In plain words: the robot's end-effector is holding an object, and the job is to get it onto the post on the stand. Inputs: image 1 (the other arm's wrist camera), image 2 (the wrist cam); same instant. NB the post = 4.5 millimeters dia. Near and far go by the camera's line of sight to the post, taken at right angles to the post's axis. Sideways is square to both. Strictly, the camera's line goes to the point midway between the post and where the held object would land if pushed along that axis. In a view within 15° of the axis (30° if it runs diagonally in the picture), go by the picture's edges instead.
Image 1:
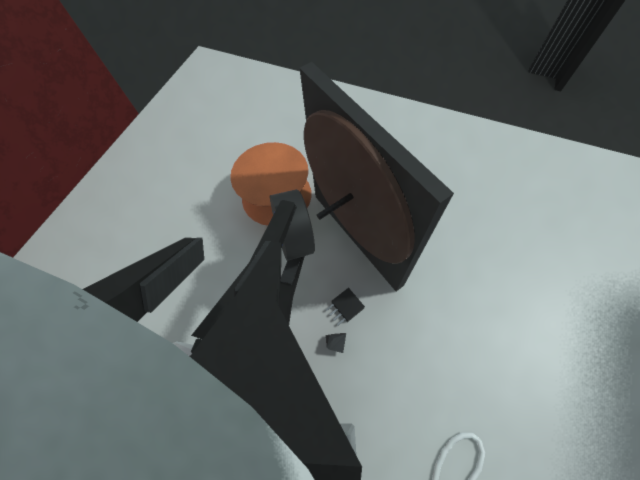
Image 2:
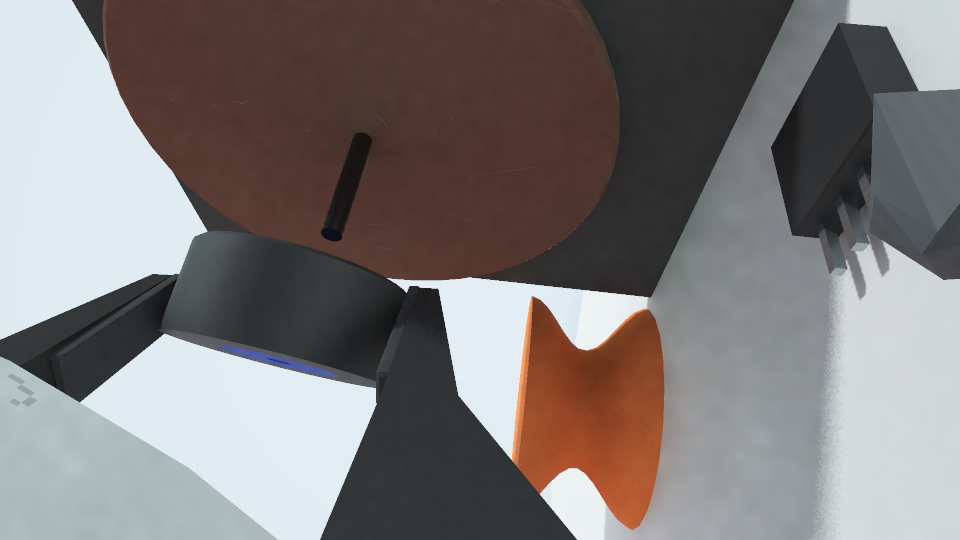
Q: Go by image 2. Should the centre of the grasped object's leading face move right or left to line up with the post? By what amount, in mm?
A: right, 2.1 mm

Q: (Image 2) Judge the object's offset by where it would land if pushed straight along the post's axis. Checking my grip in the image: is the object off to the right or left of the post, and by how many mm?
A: Left, 2.1 mm

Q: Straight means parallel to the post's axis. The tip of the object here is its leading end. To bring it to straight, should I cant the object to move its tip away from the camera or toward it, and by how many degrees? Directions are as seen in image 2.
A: Tip away from the camera, 18°

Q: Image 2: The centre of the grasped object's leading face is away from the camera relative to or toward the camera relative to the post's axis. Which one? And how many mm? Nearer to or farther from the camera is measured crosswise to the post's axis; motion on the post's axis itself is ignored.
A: away, 1.9 mm

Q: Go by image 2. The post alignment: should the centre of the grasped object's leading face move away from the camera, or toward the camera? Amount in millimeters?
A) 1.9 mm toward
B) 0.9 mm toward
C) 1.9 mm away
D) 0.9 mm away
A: A
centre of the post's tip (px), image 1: (318, 217)
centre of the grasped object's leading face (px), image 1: (305, 221)
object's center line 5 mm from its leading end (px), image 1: (298, 223)
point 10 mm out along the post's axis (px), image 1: (306, 224)
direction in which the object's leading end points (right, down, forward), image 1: [0.94, -0.25, 0.22]
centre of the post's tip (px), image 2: (331, 234)
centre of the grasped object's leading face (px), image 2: (307, 273)
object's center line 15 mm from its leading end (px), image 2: (284, 344)
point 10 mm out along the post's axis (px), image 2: (318, 274)
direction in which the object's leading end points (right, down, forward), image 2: [0.22, -0.94, 0.27]
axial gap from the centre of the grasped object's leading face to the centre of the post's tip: 9.5 mm
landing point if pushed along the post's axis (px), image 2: (319, 236)
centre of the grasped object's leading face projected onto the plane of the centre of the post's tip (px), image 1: (317, 214)

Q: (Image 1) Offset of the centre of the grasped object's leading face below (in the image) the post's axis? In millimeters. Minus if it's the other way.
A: -2.1
